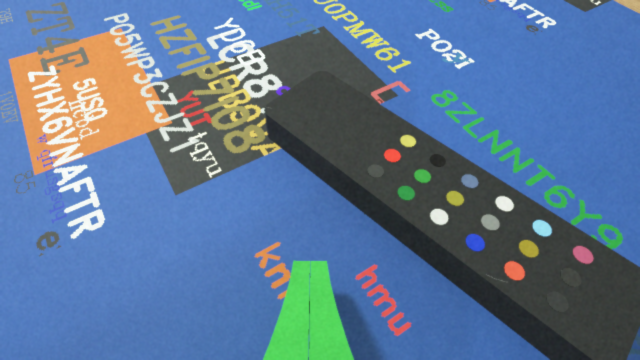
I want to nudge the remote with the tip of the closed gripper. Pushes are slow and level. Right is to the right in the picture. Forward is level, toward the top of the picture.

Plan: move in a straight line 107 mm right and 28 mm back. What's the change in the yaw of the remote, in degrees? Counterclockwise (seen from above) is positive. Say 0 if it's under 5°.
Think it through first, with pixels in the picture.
The push goes from (309, 277) to (618, 359).
In the picture, it goes mostly right.
The center of mass is at (424, 193).
The push's line passes below the center of mass.
Pushing right, below the center of mass, turns it counterclockwise.
Answer: 8

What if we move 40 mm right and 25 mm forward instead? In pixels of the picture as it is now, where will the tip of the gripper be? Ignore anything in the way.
(405, 220)

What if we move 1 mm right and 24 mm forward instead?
(312, 220)

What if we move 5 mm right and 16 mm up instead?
(324, 260)
